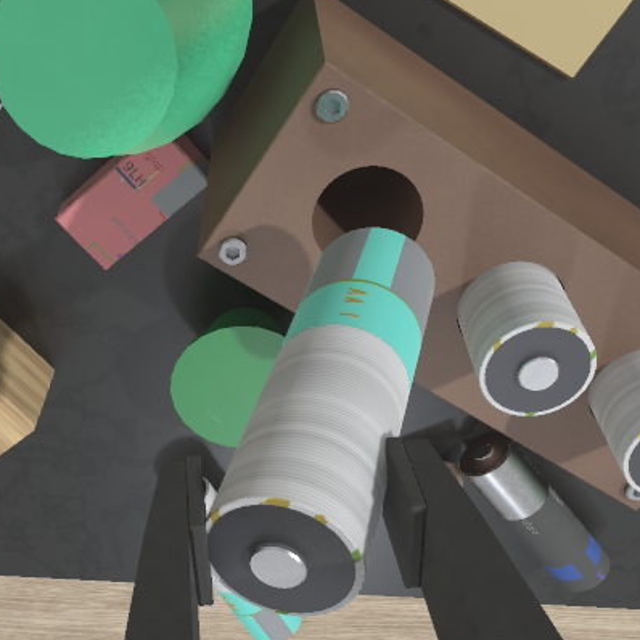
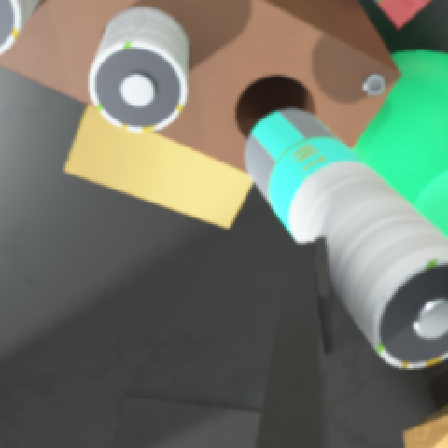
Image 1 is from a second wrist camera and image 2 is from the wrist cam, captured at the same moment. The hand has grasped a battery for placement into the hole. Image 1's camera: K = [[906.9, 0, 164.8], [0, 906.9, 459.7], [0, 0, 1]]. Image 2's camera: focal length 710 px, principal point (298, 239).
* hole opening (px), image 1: (367, 219)
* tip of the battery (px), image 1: (374, 280)
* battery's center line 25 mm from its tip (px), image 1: (347, 359)
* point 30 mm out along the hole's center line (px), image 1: (382, 290)
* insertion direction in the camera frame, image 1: [0.09, -0.61, 0.78]
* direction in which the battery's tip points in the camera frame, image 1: [0.33, -0.64, 0.70]
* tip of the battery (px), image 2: (286, 151)
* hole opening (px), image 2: (275, 113)
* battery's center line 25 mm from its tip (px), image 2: (325, 195)
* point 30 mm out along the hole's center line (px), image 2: (286, 167)
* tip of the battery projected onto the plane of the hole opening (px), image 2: (277, 109)
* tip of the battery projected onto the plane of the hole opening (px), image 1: (363, 225)
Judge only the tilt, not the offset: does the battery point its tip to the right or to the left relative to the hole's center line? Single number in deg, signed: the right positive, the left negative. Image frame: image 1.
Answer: 15
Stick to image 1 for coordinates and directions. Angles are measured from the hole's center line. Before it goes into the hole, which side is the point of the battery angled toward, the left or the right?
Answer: It's angled toward the right.
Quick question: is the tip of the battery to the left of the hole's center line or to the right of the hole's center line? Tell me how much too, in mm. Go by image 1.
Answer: 1 mm left
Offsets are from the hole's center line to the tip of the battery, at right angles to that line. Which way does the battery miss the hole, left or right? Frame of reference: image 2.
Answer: right
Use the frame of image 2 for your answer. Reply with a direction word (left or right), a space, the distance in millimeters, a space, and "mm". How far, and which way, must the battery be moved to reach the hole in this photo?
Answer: left 1 mm
